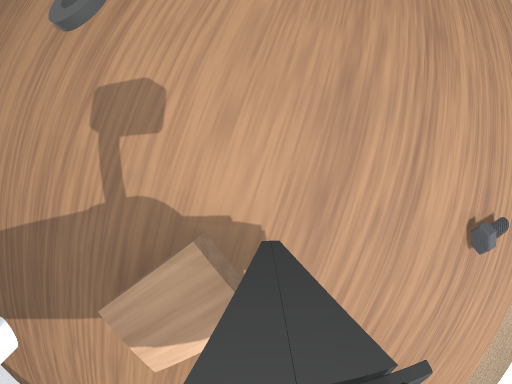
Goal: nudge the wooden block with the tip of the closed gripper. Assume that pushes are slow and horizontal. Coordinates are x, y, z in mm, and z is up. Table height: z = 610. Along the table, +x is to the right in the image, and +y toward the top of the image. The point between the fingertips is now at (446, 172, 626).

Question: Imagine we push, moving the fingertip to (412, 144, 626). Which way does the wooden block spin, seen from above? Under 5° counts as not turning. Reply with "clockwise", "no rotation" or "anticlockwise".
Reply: no rotation

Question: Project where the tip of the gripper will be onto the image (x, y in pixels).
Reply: (210, 289)

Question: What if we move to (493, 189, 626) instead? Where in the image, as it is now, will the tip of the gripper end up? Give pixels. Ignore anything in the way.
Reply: (352, 211)

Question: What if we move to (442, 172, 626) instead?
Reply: (264, 244)
